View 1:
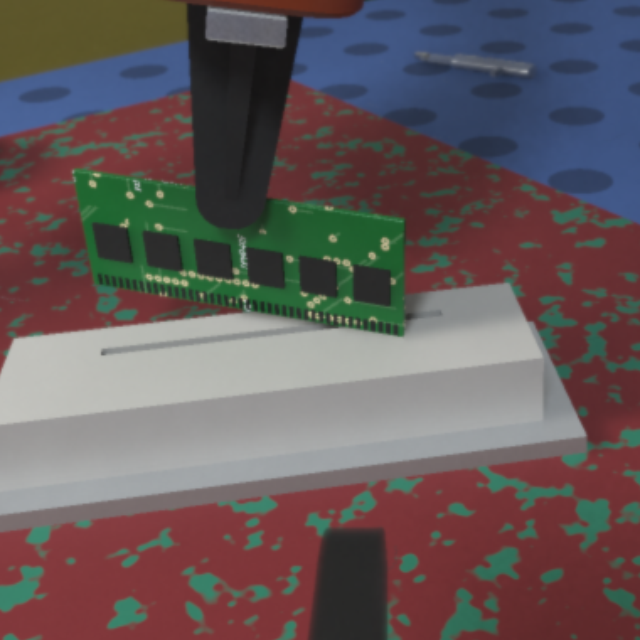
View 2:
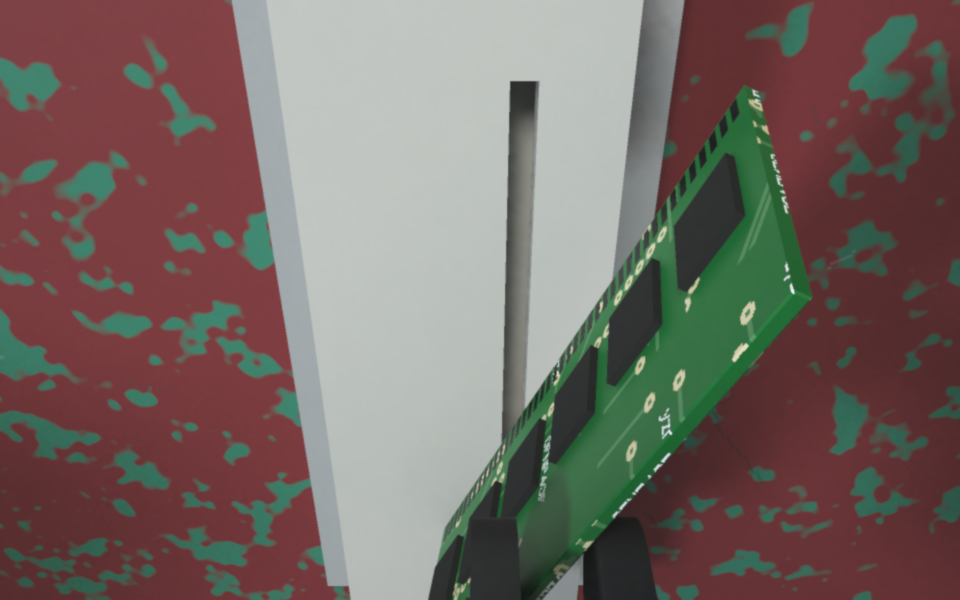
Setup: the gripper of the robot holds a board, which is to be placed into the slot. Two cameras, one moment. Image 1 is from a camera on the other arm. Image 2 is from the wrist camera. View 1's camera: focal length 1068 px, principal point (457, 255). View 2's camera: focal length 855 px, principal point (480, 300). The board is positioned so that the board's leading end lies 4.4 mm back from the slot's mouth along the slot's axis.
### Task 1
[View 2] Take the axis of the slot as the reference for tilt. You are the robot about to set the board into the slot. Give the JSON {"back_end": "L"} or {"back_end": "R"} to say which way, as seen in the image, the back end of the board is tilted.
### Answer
{"back_end": "L"}
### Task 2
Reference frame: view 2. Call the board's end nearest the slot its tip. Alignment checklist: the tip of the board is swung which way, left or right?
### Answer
right
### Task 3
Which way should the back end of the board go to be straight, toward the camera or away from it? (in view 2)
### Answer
Toward the camera, by 2°.
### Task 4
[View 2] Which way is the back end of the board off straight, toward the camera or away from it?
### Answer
Away from the camera, by 2°.
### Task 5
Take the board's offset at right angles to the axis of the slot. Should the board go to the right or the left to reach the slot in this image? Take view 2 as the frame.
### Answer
The left
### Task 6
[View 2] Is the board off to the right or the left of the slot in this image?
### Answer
The right
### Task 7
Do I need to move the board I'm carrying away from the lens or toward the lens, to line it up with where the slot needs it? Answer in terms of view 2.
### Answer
I need to move it away from the lens.
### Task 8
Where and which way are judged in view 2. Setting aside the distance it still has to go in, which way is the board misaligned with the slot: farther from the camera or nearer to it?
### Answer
Nearer
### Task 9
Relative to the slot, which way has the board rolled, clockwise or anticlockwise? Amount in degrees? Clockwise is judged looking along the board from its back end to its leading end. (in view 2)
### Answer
Clockwise, 23 degrees
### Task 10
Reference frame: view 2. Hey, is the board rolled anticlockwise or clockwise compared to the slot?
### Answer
Clockwise
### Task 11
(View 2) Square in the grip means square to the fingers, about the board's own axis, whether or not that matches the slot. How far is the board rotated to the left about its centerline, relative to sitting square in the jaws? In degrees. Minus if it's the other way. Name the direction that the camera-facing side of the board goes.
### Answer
-23
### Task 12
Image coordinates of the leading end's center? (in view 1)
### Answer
(246, 308)
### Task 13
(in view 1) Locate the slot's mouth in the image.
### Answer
(275, 332)
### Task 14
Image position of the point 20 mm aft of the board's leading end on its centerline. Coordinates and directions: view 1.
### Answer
(239, 245)
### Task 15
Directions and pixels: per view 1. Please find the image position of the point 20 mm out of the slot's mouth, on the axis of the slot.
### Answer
(266, 263)
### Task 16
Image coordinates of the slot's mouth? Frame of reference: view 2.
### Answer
(514, 377)
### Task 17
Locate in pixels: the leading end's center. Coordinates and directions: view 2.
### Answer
(565, 358)
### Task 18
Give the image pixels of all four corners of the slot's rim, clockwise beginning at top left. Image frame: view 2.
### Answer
(509, 85), (539, 85), (517, 568), (498, 568)
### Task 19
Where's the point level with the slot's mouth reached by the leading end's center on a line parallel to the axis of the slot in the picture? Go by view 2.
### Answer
(562, 338)
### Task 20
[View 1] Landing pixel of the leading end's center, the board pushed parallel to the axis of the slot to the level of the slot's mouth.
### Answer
(248, 323)
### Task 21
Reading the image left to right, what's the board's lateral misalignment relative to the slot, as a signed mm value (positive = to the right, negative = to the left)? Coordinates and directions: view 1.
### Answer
-6.6 mm
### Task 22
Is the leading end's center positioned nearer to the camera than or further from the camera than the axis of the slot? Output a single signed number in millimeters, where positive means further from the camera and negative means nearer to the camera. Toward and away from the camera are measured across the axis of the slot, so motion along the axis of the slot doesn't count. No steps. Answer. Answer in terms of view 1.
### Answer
6.8
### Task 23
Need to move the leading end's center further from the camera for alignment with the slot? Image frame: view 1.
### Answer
No
